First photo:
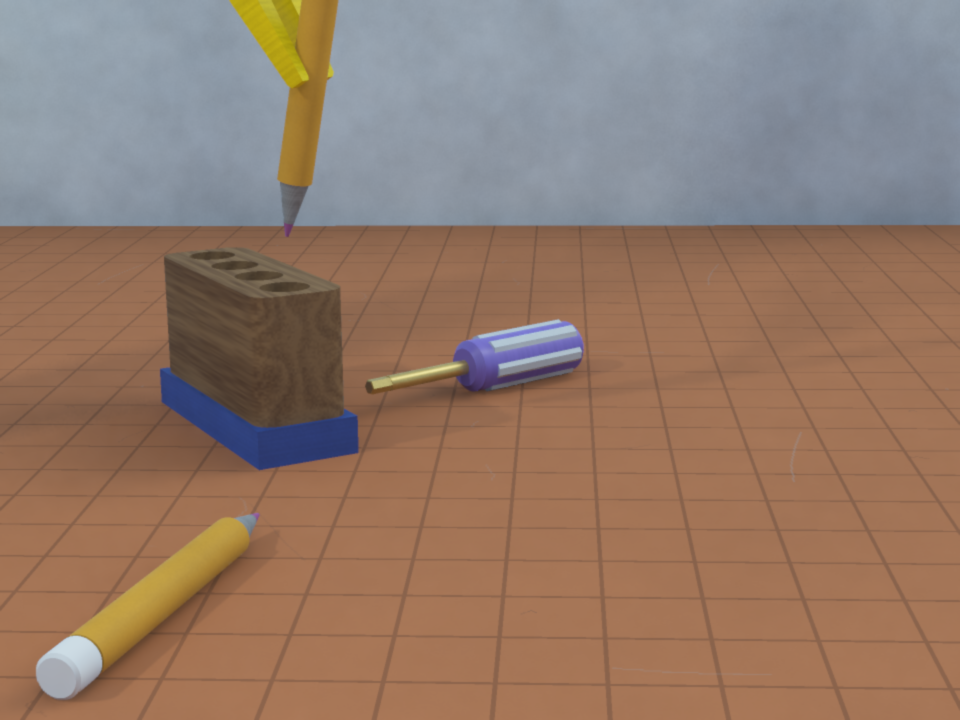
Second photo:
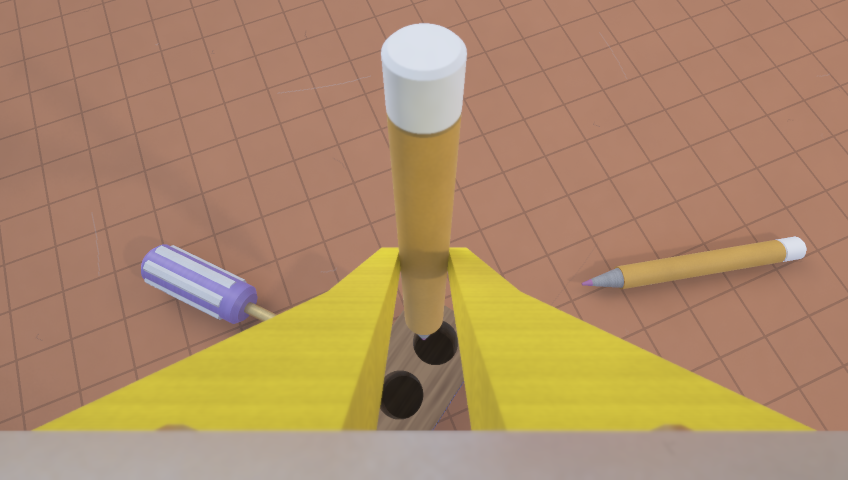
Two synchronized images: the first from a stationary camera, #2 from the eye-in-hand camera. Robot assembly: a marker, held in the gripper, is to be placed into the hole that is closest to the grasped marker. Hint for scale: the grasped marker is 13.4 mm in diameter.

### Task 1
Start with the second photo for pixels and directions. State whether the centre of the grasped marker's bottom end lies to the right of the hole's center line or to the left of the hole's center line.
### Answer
left
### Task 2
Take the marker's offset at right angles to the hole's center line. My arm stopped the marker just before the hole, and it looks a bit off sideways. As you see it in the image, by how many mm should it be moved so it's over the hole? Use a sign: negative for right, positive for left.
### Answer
-4.9 mm
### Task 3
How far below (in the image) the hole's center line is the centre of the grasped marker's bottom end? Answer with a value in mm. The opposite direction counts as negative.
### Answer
1.2
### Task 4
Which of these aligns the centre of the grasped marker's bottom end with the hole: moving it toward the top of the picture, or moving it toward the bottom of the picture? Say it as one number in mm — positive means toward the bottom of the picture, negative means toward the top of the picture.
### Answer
-1.2
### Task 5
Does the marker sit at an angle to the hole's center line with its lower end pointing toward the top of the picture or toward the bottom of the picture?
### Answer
down
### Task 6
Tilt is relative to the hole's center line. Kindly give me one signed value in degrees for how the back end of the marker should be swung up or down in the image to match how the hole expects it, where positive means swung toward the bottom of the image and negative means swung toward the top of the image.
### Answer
+12°
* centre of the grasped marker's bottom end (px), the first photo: (286, 236)
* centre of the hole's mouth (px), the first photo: (284, 286)
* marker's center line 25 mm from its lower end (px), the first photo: (295, 173)
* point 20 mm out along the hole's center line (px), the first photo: (282, 235)
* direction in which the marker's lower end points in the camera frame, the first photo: [-0.17, 0.93, 0.33]
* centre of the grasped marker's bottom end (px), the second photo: (423, 338)
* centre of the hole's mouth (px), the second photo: (435, 341)
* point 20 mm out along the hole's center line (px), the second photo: (436, 334)
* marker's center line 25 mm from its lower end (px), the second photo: (423, 313)
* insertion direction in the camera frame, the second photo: [0.00, 0.34, 0.94]
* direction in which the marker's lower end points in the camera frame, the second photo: [0.00, 0.52, 0.85]
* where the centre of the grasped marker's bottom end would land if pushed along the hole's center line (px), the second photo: (424, 344)
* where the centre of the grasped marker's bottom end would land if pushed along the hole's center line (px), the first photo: (288, 284)
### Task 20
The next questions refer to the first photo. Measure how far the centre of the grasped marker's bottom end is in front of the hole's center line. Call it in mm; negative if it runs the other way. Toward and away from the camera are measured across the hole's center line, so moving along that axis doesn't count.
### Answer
-4.7
